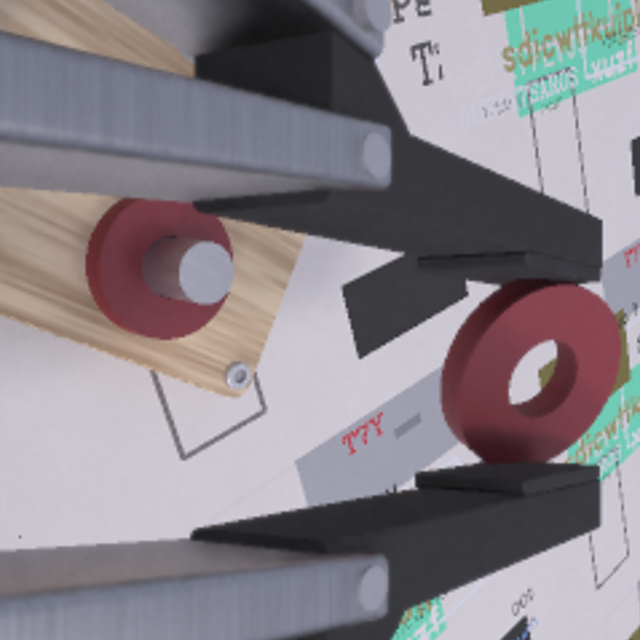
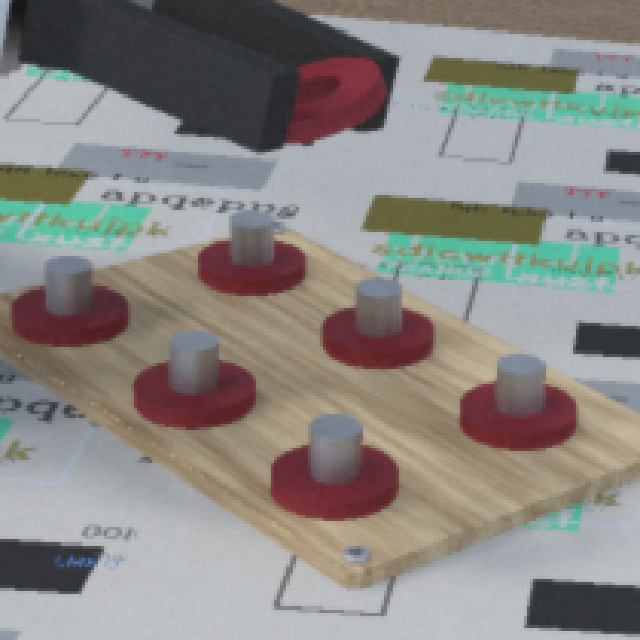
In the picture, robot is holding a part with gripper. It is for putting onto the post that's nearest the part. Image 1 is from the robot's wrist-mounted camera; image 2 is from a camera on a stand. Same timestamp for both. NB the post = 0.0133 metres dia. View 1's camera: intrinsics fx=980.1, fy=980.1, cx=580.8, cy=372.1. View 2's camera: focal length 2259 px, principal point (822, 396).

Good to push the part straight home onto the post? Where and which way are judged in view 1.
Not yet. Tilt the part's back end 15° up in the image and 12° farther from the camera, pivoting on its leading end. Move the part 6 mm up in the image. Then push it straight on.
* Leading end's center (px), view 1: (523, 366)
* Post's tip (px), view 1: (207, 273)
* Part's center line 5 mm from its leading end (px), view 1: (541, 378)
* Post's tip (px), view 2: (335, 426)
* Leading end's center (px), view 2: (320, 111)
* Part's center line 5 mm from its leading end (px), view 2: (313, 92)
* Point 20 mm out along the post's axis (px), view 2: (335, 355)
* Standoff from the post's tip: 86 mm
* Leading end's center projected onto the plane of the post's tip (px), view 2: (319, 435)
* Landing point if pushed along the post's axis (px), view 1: (202, 302)
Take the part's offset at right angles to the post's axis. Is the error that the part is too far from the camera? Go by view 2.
No
